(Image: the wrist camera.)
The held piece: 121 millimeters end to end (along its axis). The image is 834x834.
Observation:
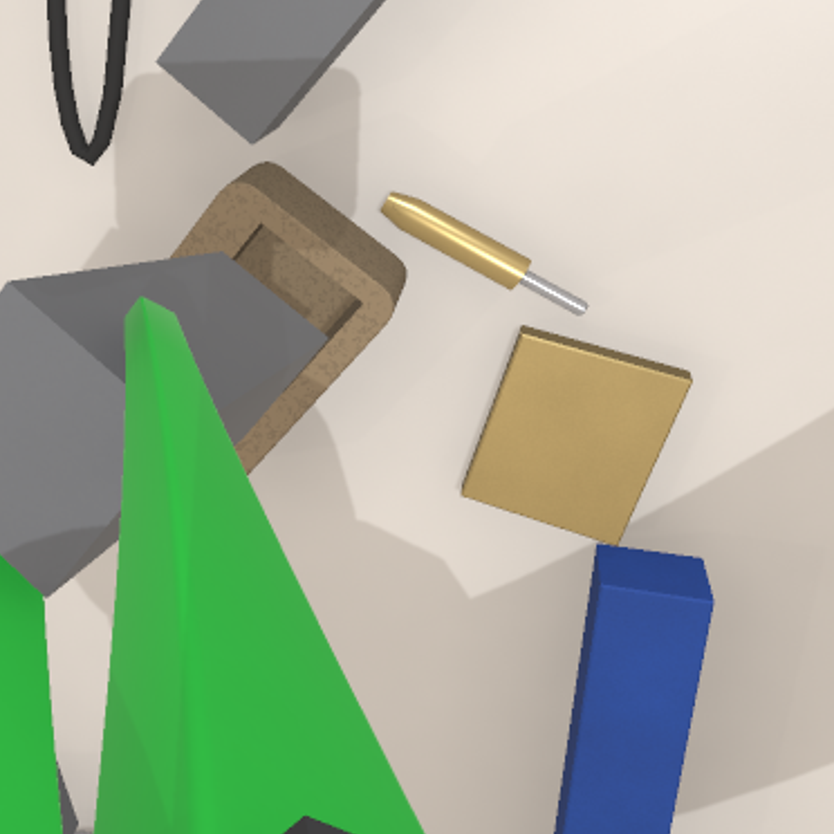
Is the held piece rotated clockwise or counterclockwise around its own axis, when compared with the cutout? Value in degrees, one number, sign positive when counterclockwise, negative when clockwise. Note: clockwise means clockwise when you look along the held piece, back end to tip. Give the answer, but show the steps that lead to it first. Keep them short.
Across its tip, its midline runs from (181, 303) to (284, 390)
Matched to the cutout, that would run from (182, 302) to (283, 390)
So it's rolled about 1° counterclockwise
So: 1

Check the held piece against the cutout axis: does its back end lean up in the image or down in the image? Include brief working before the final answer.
Tip at (232, 346)
50 mm back along its center line: (172, 374)
If it were straight, that would be at (173, 421)
The difference has a component of 44.7 px up in the image
At about 4.62 px/mm, that's 44.7 / 4.62 = 9.7 mm
Its back end leans asin(9.7 / 50) = 11° that way, so its tip points down in the image
So: up

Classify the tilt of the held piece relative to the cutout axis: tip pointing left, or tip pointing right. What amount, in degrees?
1° right
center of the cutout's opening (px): (271, 310)
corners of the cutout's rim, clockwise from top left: (260, 222), (363, 303), (282, 393), (186, 316)
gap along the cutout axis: 27.6 mm
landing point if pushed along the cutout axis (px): (257, 314)
